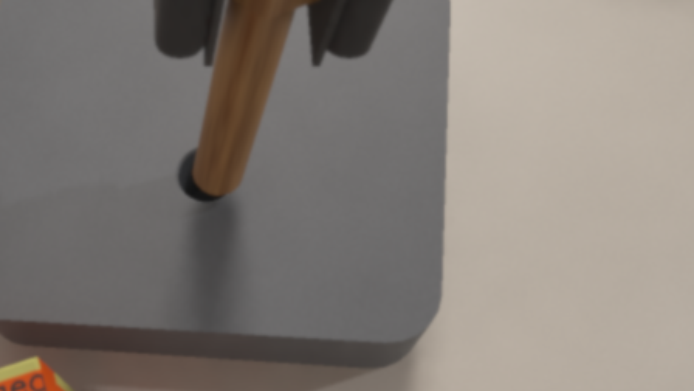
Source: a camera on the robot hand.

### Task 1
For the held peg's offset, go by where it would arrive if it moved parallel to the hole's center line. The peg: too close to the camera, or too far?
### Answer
Too close
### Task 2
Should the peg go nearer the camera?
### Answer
No
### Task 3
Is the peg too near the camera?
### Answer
Yes
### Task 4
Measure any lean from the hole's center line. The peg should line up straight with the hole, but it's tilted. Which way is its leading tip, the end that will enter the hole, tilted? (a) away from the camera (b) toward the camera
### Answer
b
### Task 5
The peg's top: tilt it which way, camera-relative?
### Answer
Toward the camera.
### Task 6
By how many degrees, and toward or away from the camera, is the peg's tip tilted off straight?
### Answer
3 degrees, toward the camera.
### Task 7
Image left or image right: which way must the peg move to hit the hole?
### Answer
Image left
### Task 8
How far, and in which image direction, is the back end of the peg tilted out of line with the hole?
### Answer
10° to the right
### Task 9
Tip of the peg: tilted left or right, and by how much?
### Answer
Left by 10°
